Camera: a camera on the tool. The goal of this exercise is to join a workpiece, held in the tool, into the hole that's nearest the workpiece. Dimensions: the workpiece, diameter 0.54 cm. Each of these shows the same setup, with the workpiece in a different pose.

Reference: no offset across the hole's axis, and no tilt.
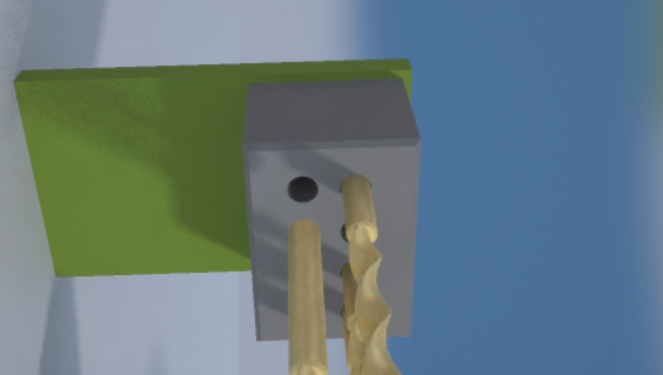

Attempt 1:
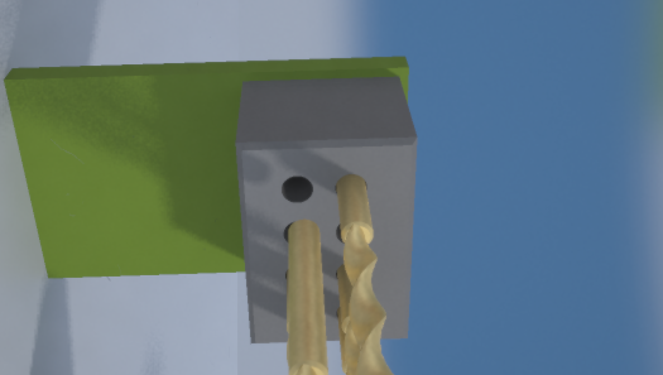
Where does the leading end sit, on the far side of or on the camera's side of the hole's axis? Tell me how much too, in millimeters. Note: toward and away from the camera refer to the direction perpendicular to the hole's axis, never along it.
far side, 1.5 mm
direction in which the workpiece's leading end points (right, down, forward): [-0.02, -0.48, 0.88]
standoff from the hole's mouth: 10.9 mm

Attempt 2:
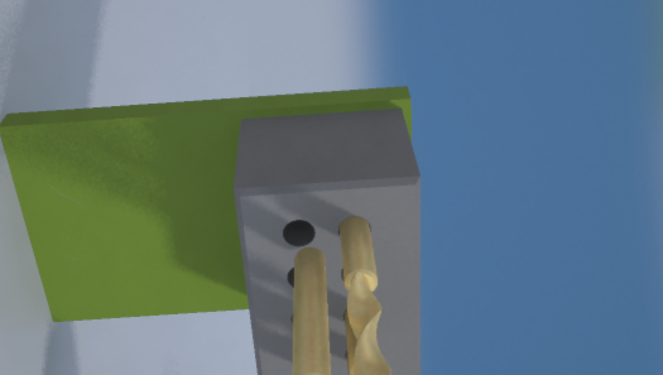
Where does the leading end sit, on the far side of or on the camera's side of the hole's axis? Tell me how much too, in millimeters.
far side, 2.9 mm
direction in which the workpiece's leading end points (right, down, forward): [-0.01, -0.39, 0.92]
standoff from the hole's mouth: 3.7 mm

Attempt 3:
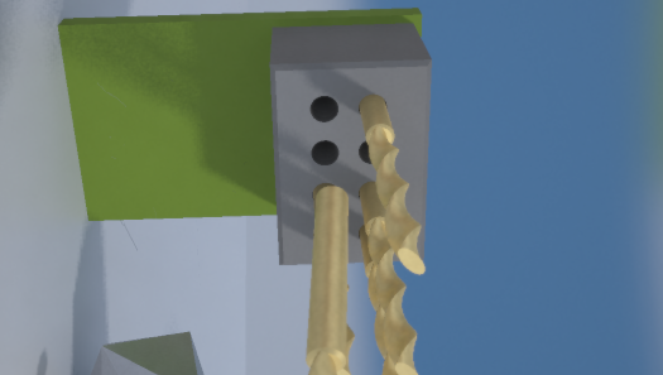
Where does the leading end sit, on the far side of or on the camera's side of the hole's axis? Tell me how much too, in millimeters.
far side, 2.2 mm
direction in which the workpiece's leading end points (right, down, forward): [0.05, -0.59, 0.81]
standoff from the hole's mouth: 33.7 mm
